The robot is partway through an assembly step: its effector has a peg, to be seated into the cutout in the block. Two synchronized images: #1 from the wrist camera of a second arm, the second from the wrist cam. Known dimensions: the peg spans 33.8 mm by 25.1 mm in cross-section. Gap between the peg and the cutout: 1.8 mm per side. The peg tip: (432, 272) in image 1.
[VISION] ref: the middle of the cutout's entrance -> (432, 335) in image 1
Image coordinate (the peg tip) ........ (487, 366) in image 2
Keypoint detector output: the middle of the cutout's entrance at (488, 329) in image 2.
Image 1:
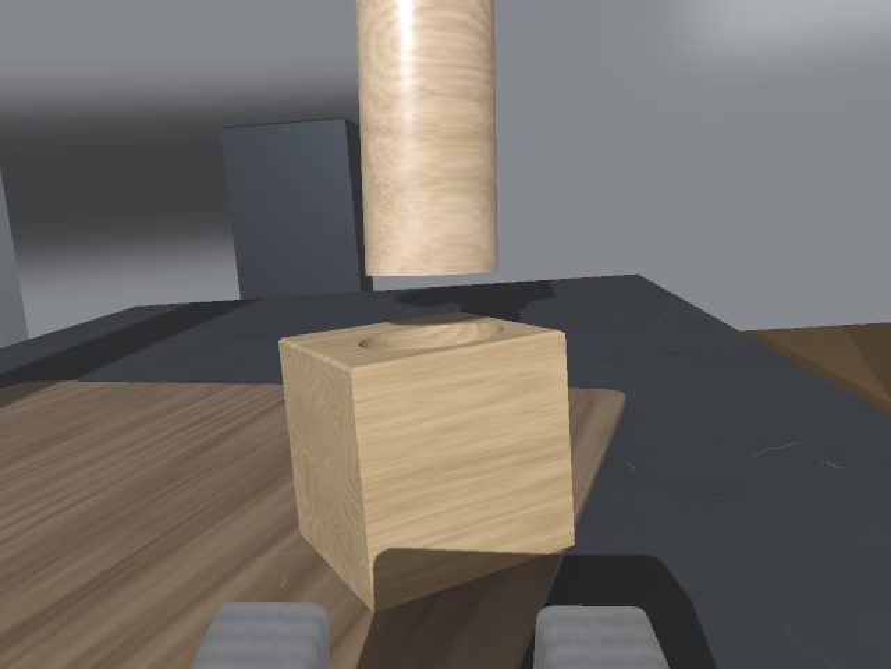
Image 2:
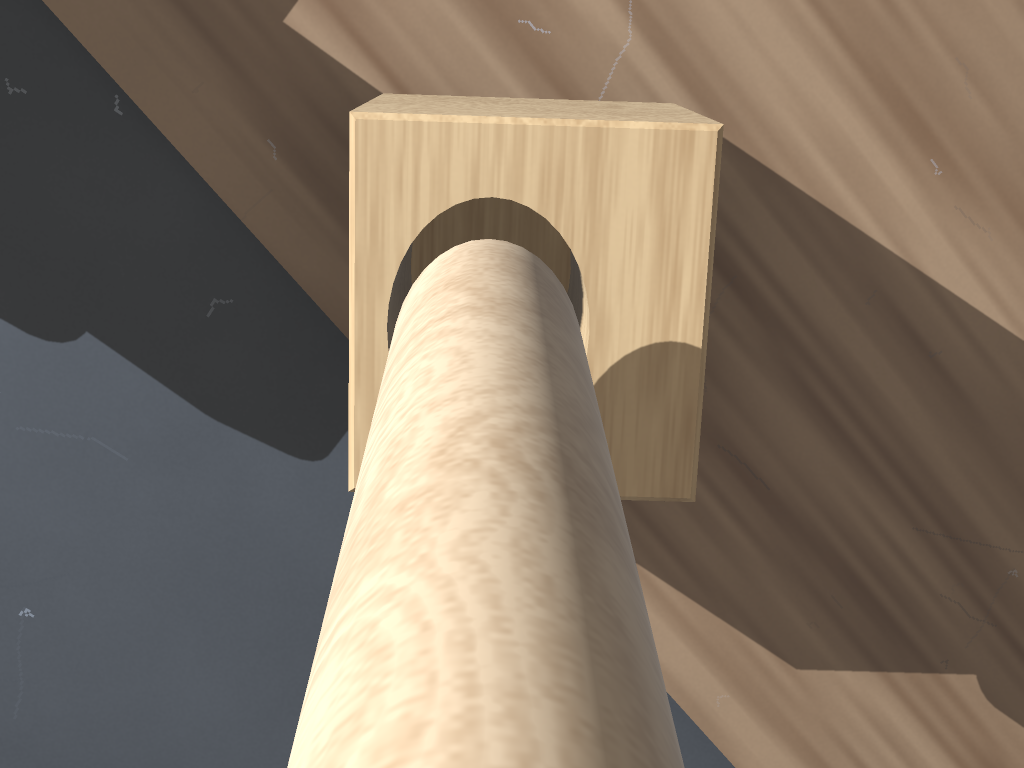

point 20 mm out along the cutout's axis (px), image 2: (486, 364)
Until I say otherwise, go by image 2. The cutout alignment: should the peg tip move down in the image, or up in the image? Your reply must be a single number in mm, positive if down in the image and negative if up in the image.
-1
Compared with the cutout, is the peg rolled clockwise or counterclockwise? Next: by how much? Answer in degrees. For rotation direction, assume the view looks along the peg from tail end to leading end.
1.0 degrees counterclockwise
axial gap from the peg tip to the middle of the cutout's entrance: 16 mm
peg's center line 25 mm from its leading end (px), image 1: (430, 166)
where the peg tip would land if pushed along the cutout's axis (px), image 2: (488, 339)
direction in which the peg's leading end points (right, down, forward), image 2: [-0.01, -0.32, 0.95]
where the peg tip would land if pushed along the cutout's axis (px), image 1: (437, 335)
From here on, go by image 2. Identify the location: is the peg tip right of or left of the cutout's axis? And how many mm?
0 mm
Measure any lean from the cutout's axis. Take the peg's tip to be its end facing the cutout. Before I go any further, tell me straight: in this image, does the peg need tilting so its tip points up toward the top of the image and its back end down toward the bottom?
No
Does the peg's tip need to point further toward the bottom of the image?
Yes
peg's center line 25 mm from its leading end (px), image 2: (486, 434)
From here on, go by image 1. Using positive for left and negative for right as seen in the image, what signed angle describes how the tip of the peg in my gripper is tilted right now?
2.8°
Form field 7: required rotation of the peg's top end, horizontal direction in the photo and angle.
Left, 2.8°
